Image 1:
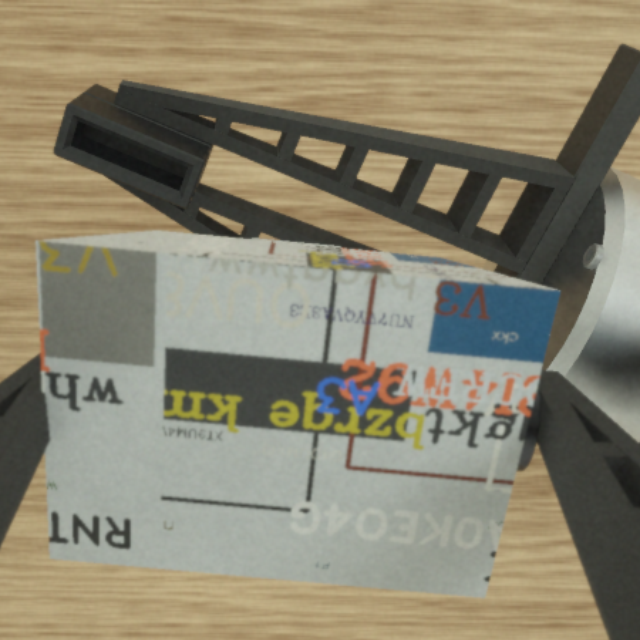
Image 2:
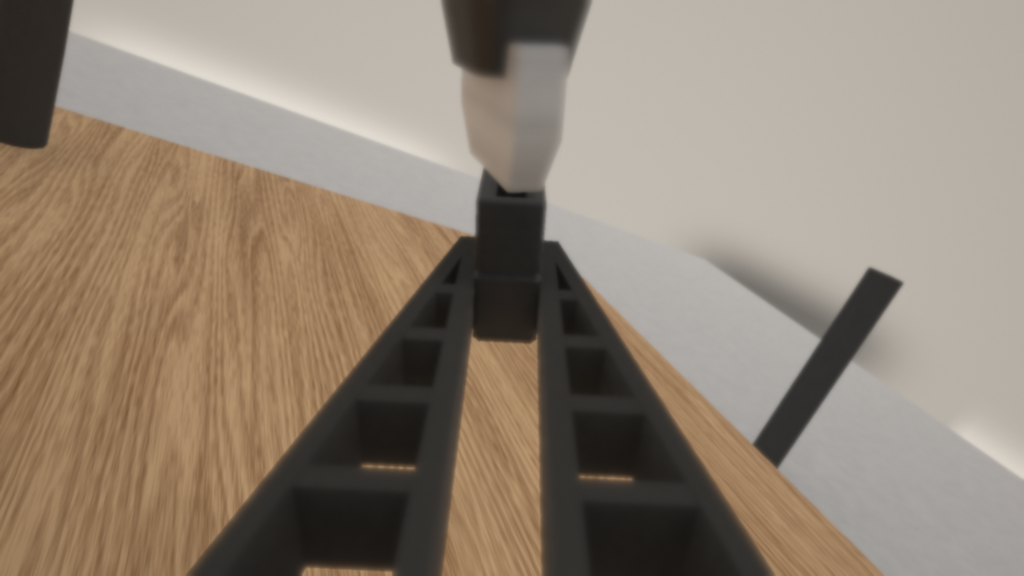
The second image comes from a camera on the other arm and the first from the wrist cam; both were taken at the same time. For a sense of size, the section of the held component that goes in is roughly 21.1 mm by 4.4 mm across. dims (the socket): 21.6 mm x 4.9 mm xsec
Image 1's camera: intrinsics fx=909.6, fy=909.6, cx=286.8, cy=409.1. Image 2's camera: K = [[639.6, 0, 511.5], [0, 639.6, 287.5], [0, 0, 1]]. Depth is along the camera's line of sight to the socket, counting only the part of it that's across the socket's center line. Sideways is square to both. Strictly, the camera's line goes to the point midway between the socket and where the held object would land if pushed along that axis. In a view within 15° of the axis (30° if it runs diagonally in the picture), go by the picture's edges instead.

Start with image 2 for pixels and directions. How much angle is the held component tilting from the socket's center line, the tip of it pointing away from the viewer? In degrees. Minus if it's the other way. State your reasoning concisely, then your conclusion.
Tip at [502, 170]
10 mm back along its center line: [506, 72]
If it were straight, that would be at [506, 72]
The difference has a component of 0.0 px away from the viewer
At about 1.16 px/mm, that's 0.0 / 1.16 = 0.0 mm
Its rear end leans asin(0.0 / 10) = 0° that way
Answer: 0
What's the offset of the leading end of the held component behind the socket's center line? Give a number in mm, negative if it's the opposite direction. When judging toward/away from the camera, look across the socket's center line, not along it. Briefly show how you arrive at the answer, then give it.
Image 2: tip at [502, 170], socket at [512, 176]
Image 1: tip at [295, 250], socket at [128, 157]
Let g be the gap along the axis, d the offset away from image 2's camera, and s the offset to the right in image 2
s ≈ -1.4 mm
In image 2 it looks 0.6 mm out along the axis: 0.97 g + 0.26 d = 0.6
In image 1 it looks 33.0 mm across the axis (right is positive): -0.94 d - 0.34 s = 33.0
Solving: g = 9.9 mm, d = -34.6 mm
Answer: -34.6
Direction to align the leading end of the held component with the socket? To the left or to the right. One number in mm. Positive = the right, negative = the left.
1.4
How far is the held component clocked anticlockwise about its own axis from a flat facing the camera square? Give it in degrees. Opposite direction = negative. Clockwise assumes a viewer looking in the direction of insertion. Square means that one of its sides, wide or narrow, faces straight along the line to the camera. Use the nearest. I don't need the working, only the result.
17
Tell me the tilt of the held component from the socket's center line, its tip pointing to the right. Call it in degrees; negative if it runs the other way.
0
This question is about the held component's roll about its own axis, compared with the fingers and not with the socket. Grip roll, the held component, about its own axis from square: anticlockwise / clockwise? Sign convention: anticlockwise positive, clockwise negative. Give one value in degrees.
-3
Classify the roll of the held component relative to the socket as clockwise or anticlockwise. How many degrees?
Anticlockwise, 18 degrees
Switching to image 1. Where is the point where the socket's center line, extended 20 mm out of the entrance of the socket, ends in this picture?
[106, 185]
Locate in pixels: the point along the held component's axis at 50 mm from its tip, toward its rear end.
[287, 368]
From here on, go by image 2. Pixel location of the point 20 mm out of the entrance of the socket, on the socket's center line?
[519, 45]
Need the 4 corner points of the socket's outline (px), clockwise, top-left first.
[499, 159], [527, 161], [528, 196], [495, 194]
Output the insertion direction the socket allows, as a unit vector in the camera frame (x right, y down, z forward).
[-0.05, 0.91, 0.42]
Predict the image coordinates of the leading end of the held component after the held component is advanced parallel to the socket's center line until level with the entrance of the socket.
[498, 256]
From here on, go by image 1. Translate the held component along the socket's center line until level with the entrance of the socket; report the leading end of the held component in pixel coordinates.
[296, 234]
